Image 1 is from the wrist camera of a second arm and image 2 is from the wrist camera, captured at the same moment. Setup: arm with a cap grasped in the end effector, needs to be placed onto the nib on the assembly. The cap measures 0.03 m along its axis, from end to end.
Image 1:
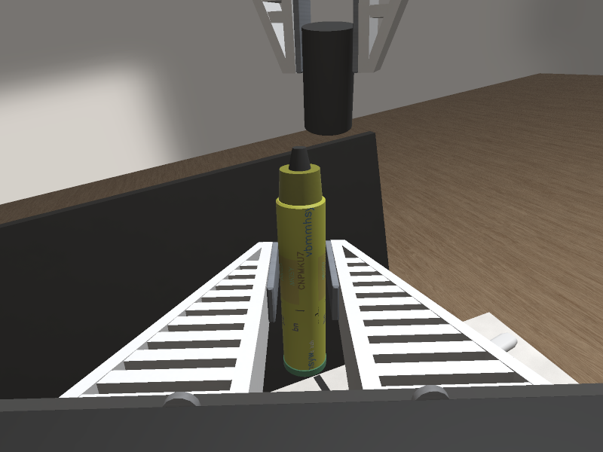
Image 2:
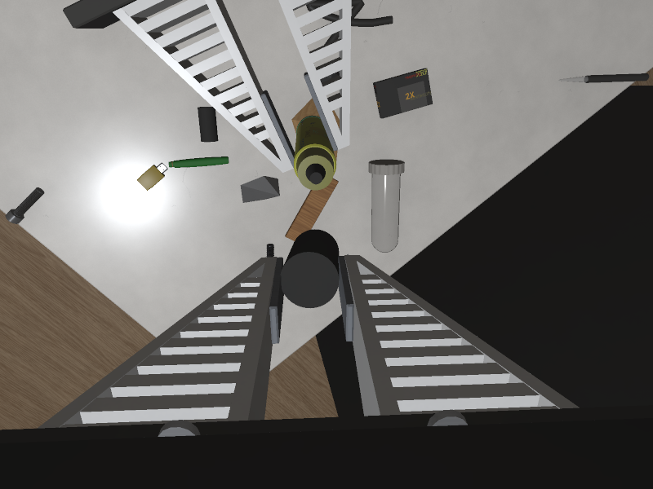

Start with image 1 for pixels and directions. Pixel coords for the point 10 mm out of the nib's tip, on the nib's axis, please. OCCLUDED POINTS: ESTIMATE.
(298, 110)

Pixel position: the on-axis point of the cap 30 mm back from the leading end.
(328, 27)

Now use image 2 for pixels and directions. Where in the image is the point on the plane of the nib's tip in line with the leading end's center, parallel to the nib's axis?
(315, 249)

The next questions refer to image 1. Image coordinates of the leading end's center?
(328, 126)

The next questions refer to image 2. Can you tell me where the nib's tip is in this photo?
(316, 178)

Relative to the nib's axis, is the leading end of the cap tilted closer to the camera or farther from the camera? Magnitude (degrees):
Farther, 12°

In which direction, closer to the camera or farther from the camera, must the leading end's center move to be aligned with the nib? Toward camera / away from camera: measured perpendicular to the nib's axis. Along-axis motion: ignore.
Closer

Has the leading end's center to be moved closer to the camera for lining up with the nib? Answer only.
Yes

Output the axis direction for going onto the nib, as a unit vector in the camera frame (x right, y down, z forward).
[-0.04, -0.42, 0.91]

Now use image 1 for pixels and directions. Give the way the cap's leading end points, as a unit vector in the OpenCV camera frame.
[0.03, 0.81, 0.58]

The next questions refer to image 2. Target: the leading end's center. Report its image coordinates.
(315, 252)

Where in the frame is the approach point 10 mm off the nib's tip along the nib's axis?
(316, 188)

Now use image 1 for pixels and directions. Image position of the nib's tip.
(299, 147)

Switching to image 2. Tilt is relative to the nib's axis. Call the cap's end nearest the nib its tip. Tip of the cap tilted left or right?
Right

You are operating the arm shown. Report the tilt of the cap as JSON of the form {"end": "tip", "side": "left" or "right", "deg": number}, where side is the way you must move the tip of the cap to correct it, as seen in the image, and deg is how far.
{"end": "tip", "side": "left", "deg": 4}

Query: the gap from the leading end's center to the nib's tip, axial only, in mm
1.7 mm

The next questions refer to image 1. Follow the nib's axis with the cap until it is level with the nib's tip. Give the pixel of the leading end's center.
(328, 131)

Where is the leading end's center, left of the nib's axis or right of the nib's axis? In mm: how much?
Right, 8.9 mm

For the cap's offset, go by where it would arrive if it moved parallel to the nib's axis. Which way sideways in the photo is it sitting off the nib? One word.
right
